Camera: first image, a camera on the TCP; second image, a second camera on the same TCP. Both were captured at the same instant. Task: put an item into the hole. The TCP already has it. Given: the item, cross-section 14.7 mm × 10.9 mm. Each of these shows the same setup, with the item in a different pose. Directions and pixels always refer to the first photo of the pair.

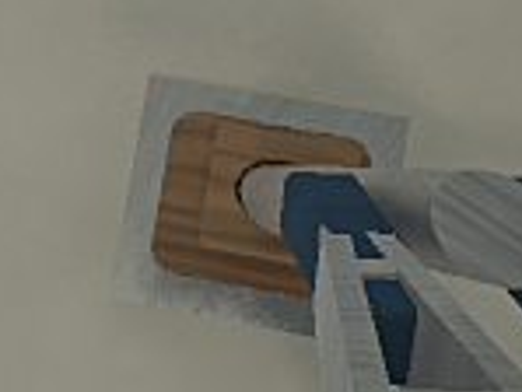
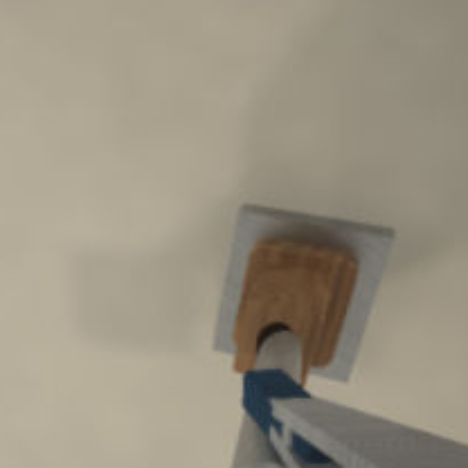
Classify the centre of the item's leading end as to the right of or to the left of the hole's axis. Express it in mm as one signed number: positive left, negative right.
0.3
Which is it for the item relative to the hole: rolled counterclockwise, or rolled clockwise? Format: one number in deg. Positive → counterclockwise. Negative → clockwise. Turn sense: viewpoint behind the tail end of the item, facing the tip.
-22.5
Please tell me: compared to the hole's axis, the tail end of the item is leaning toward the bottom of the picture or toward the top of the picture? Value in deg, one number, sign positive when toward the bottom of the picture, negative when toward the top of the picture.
6.1
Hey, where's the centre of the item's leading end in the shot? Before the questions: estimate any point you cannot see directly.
(279, 200)
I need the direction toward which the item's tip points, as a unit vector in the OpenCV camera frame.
[-0.03, 0.09, 1.00]

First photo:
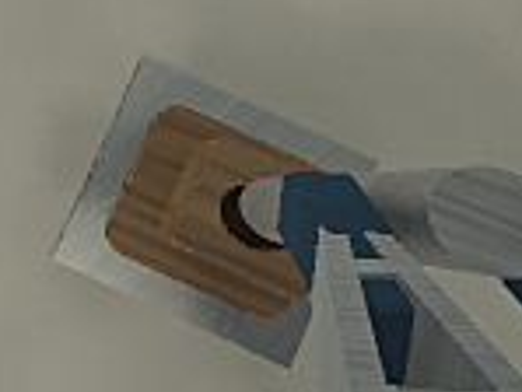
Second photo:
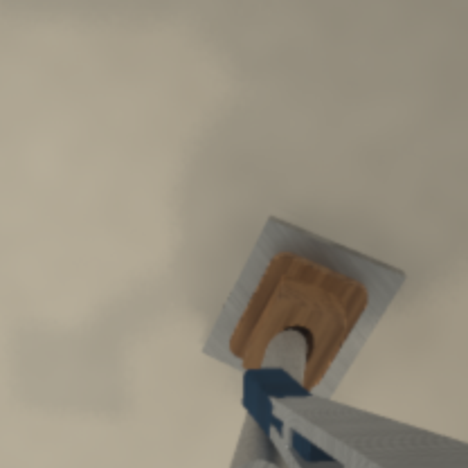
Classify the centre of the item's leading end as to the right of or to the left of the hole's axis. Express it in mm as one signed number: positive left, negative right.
-1.6
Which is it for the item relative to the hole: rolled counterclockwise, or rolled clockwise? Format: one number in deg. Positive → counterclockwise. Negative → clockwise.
3.3
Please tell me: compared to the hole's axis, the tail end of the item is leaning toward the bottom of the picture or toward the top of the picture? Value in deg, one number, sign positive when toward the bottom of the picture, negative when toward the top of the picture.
-0.5
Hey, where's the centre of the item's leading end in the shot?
(280, 210)
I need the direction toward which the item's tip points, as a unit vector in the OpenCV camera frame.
[-0.03, 0.11, 0.99]

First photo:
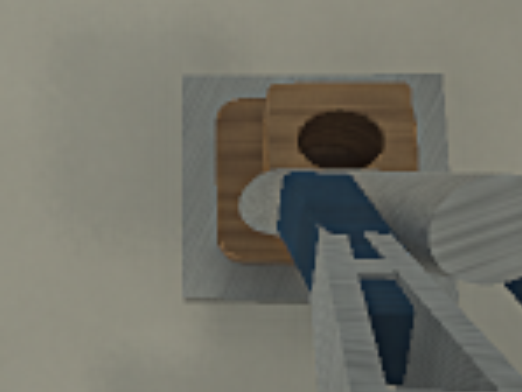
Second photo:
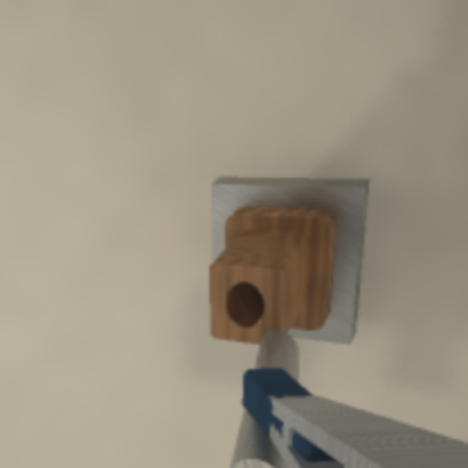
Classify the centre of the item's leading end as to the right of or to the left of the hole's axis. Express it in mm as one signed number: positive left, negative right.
11.9
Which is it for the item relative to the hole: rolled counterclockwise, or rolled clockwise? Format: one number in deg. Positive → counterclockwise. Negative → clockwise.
19.6
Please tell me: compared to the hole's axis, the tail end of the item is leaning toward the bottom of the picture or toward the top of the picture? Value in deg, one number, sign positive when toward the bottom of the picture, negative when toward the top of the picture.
12.6
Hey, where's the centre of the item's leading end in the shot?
(279, 200)
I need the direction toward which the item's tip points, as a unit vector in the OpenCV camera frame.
[-0.03, 0.09, 1.00]

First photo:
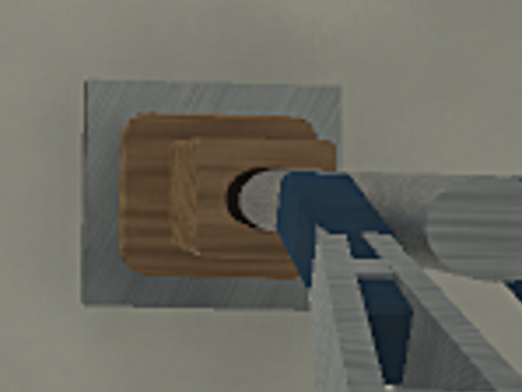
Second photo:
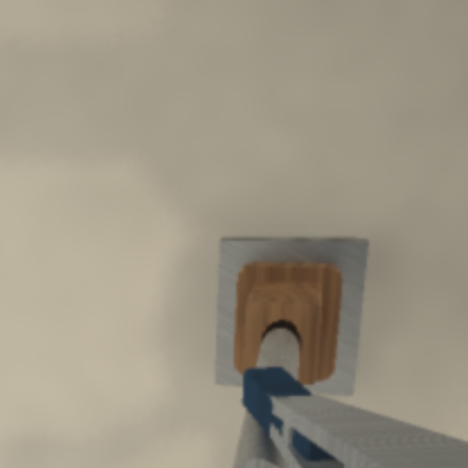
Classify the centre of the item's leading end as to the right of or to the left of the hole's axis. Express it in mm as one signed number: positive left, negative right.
-0.1
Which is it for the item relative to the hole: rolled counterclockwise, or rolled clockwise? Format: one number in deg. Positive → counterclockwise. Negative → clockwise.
0.0
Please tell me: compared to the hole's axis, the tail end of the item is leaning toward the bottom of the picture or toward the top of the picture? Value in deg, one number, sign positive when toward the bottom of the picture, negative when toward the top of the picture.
0.0
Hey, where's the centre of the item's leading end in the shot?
(281, 200)
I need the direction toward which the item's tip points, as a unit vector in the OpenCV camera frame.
[-0.03, 0.09, 1.00]

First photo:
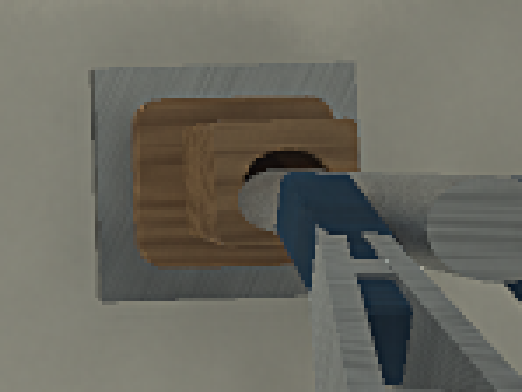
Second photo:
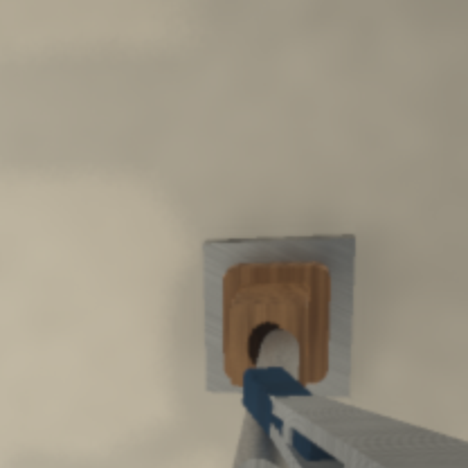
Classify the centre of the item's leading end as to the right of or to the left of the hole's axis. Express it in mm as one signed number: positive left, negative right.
1.7
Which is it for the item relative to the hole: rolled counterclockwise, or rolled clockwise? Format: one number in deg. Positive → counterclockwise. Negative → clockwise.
-2.9
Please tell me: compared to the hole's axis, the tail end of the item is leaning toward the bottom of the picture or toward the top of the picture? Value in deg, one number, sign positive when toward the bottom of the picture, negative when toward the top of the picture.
0.0
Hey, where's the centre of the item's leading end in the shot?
(279, 200)
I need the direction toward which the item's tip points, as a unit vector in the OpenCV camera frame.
[-0.03, 0.09, 1.00]

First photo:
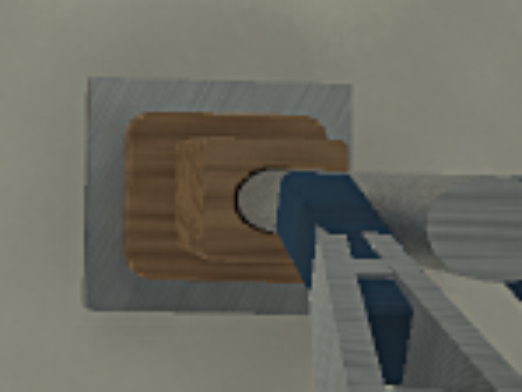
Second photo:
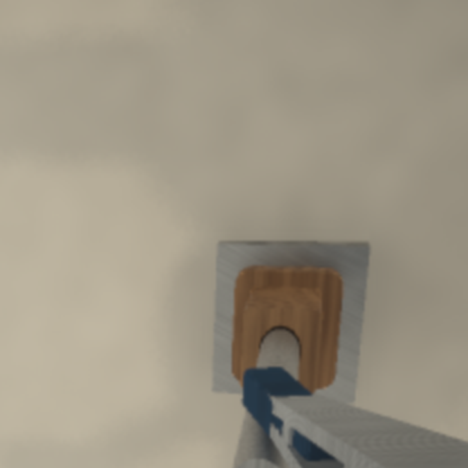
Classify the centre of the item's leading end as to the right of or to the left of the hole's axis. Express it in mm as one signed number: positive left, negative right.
0.0
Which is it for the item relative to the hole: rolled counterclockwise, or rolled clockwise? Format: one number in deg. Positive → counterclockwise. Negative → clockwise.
0.0
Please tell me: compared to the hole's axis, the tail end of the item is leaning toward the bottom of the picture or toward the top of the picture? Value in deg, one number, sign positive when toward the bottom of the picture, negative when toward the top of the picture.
0.0
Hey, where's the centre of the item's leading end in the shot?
(279, 200)
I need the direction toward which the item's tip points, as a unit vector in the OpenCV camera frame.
[-0.03, 0.09, 1.00]
